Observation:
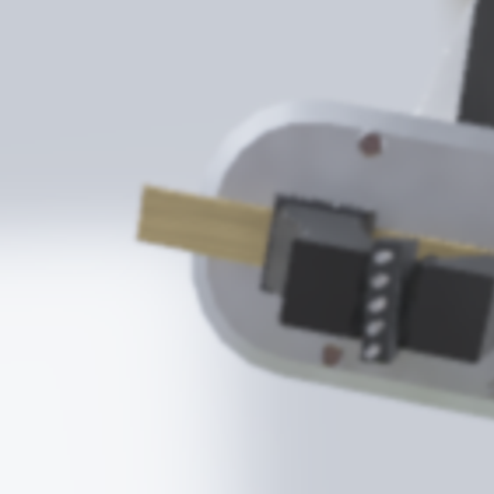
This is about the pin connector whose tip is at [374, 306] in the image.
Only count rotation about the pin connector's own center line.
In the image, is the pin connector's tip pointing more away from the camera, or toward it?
Toward
